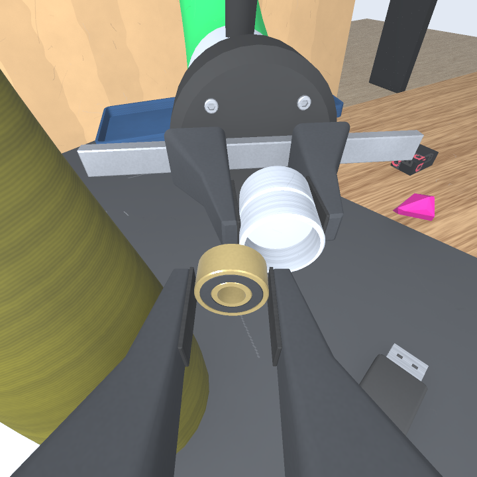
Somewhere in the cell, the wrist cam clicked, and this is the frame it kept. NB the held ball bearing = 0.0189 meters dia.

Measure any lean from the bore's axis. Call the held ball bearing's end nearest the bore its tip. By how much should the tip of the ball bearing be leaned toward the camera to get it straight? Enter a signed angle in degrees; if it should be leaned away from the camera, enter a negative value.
3°

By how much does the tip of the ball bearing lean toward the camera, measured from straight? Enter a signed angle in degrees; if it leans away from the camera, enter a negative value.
-3°

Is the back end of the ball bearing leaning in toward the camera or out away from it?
toward

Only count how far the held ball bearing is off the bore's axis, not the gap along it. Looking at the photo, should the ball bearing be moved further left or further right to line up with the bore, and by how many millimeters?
Further right, 13.6 mm

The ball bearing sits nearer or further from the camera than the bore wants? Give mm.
Further, 5.7 mm.
